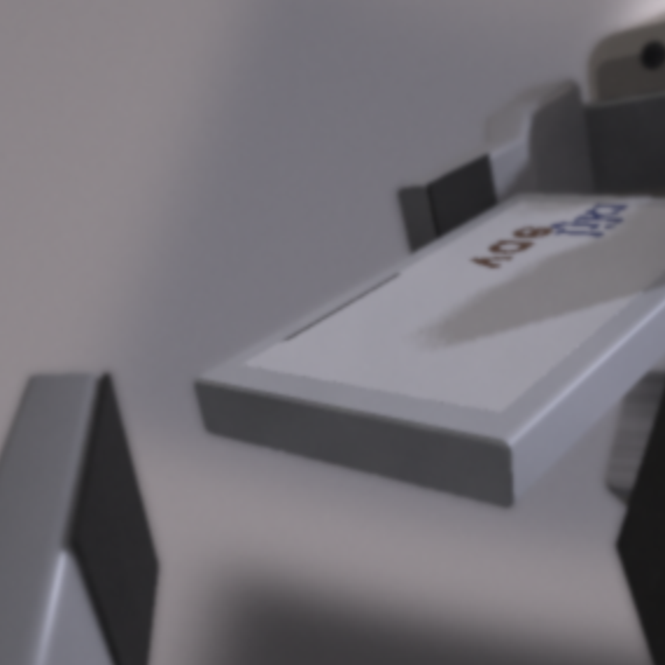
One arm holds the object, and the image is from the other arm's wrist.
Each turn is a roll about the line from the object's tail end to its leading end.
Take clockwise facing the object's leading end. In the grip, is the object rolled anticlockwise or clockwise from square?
Clockwise
